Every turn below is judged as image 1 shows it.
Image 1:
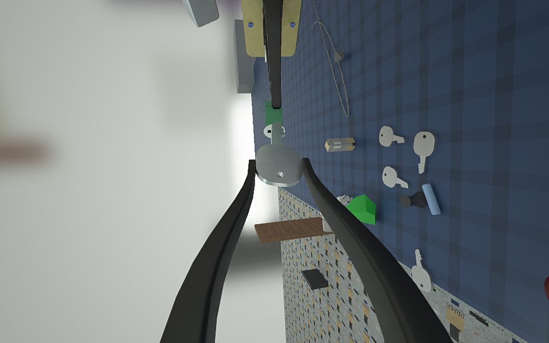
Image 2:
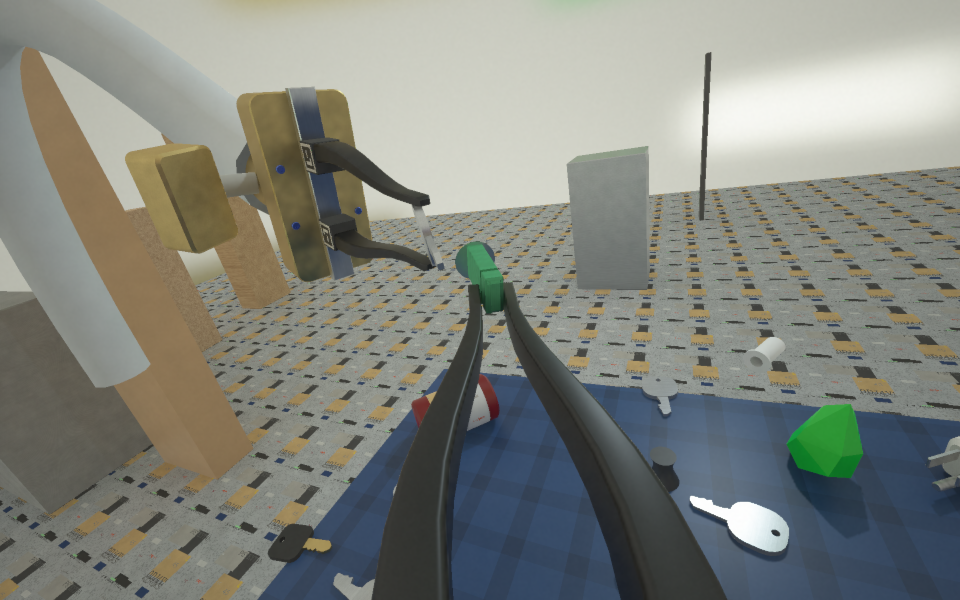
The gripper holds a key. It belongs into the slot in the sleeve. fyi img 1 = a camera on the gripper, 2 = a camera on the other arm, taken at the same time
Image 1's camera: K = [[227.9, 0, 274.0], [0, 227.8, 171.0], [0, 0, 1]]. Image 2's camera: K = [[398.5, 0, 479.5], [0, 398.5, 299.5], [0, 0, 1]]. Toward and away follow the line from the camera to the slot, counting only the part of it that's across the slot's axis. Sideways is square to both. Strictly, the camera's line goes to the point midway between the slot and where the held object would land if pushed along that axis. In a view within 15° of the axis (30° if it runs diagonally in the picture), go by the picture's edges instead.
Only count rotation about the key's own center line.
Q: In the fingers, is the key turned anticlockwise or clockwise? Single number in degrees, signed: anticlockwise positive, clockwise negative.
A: -11
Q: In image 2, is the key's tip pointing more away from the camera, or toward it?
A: Toward
